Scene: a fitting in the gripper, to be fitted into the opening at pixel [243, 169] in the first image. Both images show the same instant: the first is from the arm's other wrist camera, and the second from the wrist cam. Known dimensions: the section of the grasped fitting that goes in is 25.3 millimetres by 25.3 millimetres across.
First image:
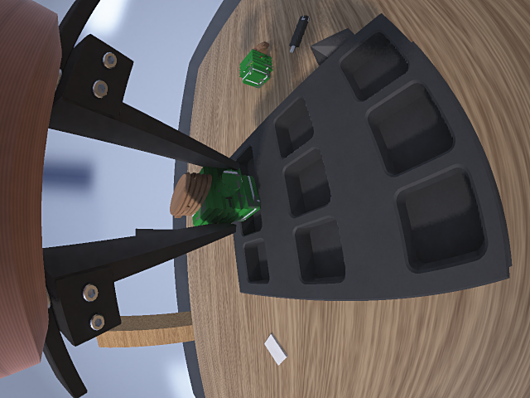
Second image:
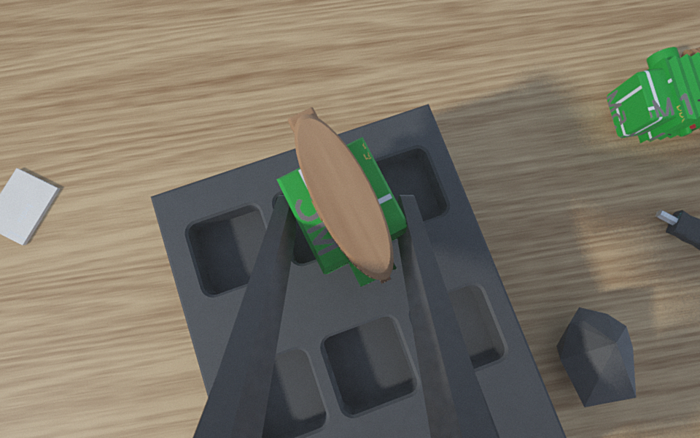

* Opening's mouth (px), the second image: (403, 189)

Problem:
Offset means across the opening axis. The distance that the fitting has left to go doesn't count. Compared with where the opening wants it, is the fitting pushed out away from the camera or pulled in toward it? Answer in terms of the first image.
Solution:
Pulled in

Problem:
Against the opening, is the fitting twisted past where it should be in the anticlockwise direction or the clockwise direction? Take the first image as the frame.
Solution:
anticlockwise

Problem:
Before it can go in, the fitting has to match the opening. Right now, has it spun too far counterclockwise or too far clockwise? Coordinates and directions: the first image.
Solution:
counterclockwise

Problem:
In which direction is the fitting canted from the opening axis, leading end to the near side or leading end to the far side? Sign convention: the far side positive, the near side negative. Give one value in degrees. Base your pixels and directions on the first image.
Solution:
3

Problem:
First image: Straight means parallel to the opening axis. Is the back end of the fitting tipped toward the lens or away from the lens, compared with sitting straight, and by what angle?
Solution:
Toward the lens, 3°

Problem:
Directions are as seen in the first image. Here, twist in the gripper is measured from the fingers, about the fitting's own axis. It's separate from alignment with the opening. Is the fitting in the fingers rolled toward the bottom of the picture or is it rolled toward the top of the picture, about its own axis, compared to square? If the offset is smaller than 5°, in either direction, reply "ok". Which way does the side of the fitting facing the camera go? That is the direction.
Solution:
Up
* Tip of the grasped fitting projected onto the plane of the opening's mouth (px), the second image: (344, 219)

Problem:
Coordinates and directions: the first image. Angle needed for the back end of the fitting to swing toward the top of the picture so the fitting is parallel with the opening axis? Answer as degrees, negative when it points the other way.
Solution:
0
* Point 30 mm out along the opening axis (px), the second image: (416, 166)

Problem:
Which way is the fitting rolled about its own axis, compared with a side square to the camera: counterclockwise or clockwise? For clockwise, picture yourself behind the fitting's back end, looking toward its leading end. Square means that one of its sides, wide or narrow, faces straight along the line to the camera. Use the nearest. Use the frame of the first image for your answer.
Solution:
Counterclockwise
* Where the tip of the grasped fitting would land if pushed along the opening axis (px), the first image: (249, 199)

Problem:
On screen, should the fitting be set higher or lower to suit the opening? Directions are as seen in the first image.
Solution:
higher
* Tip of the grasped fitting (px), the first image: (248, 199)
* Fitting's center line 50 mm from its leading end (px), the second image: (343, 195)
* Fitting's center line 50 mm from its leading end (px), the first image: (179, 196)
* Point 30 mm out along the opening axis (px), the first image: (206, 164)
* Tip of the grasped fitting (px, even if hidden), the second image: (344, 219)

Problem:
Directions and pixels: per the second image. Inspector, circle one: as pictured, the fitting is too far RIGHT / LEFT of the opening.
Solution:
Left

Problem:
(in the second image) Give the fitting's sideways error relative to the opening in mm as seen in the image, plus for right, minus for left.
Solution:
-23 mm

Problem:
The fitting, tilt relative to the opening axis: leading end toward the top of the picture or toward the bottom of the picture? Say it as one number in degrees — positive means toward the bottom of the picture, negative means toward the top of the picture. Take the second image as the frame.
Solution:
-3

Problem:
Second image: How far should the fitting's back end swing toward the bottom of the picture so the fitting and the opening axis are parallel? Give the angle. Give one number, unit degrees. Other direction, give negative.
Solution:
-3
